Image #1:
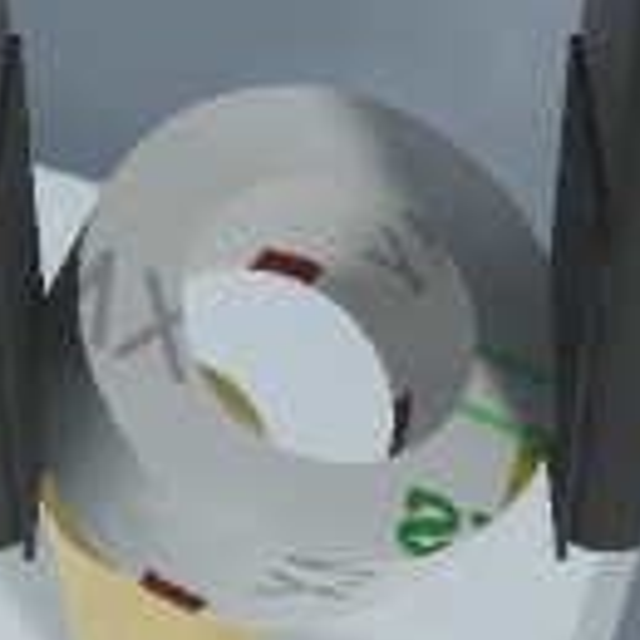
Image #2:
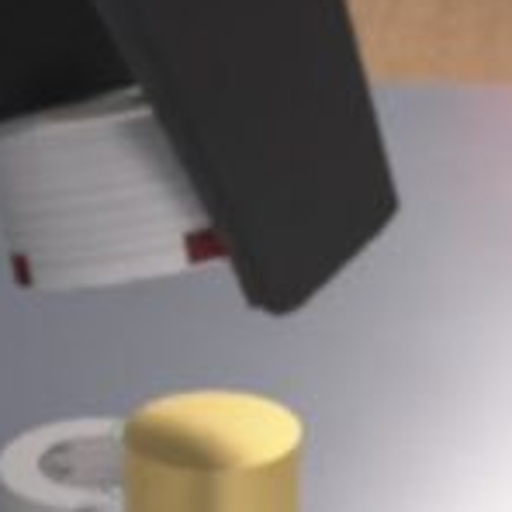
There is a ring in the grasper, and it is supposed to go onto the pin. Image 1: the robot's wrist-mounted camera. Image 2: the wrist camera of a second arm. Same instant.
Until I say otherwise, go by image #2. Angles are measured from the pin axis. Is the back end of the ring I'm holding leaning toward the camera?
No.
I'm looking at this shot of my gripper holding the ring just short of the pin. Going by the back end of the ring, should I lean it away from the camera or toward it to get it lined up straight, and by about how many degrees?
Toward the camera, 12°
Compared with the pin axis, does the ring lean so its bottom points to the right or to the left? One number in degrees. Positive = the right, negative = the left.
11
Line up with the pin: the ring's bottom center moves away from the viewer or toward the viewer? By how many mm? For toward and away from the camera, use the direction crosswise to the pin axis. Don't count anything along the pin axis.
toward, 5.7 mm
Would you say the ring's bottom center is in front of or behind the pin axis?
behind
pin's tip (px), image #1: (154, 463)
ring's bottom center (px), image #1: (259, 400)
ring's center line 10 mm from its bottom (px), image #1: (313, 337)
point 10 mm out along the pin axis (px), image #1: (150, 409)
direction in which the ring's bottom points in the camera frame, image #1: [-0.32, 0.30, 0.90]
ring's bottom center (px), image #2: (170, 247)
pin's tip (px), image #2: (211, 430)
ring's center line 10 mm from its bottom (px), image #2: (147, 135)
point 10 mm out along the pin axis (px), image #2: (210, 321)
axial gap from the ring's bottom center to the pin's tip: 14.5 mm
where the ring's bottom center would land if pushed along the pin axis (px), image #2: (172, 402)
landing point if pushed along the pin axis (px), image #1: (255, 479)
